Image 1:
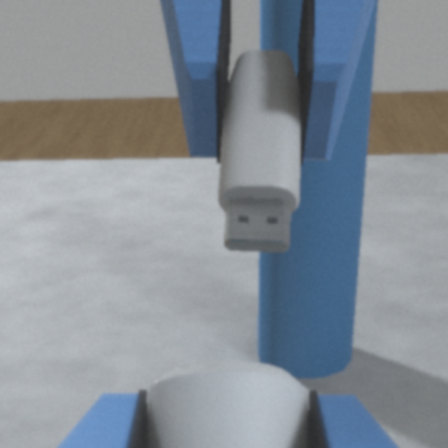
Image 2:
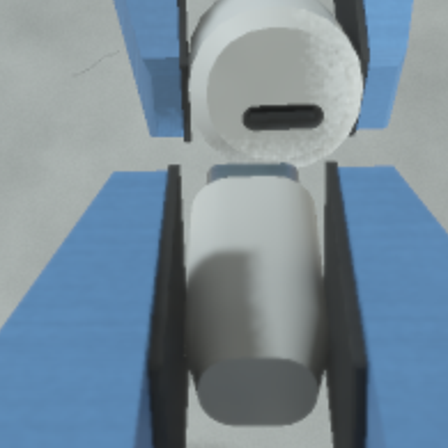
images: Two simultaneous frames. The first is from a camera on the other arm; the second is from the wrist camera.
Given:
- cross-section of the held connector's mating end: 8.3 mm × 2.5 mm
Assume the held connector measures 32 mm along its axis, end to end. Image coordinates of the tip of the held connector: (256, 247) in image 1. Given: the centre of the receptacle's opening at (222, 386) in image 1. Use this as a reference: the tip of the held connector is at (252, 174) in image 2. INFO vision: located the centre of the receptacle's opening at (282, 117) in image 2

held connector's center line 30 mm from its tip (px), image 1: (263, 76)
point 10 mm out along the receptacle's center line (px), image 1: (222, 308)
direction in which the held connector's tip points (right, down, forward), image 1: [-0.09, 0.88, -0.47]
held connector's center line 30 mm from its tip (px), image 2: (257, 373)
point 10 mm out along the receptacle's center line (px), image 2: (290, 144)
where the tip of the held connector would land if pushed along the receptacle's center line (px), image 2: (242, 120)
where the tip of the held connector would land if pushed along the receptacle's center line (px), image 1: (257, 387)
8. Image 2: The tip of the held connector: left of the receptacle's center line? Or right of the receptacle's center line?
left
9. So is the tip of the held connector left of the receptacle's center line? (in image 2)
yes
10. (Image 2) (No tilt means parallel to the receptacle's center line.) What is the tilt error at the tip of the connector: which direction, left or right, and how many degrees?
Right, 5°
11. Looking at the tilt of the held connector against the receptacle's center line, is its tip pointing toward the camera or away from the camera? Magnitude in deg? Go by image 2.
toward, 9 degrees
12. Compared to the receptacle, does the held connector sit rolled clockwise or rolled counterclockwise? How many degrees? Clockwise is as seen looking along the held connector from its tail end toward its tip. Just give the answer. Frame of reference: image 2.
0 degrees
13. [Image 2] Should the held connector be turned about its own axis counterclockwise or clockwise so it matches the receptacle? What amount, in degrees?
0 degrees
